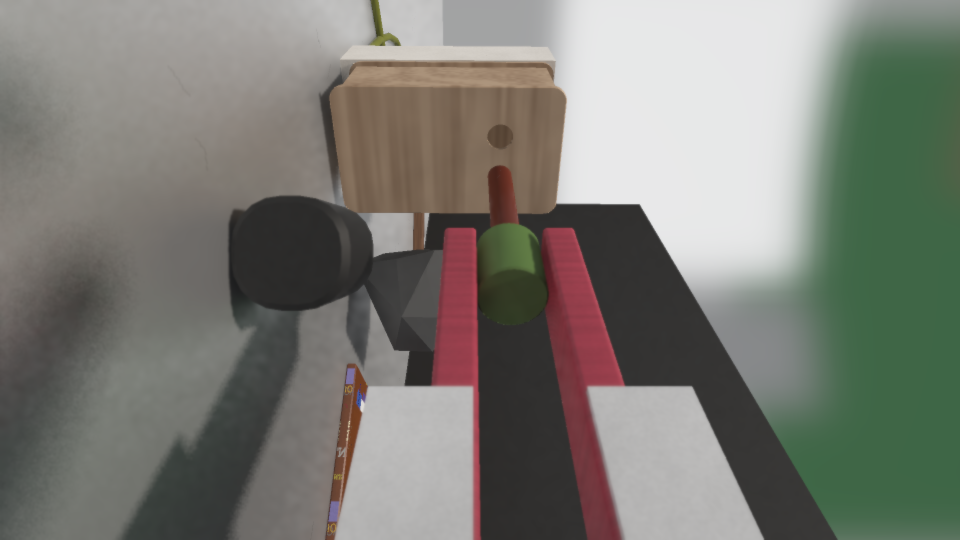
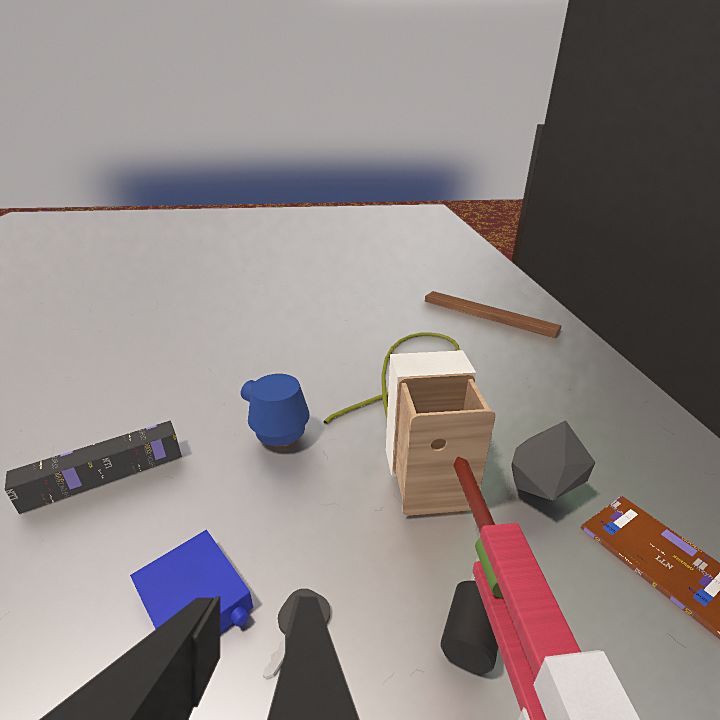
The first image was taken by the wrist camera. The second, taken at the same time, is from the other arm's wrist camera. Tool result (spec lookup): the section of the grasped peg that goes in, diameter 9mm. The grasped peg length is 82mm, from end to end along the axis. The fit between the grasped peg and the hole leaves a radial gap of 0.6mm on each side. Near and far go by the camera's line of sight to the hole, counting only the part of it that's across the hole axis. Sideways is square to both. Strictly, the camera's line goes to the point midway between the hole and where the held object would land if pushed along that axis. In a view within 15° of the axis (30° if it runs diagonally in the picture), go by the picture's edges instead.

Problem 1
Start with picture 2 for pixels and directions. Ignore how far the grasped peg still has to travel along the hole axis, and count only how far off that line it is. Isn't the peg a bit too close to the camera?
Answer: No
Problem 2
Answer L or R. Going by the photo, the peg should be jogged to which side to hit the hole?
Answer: L
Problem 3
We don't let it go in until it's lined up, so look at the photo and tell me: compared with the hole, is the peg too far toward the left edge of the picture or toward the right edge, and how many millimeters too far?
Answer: Toward the right edge, 8 mm
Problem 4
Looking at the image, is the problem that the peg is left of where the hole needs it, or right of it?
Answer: It's right of it.
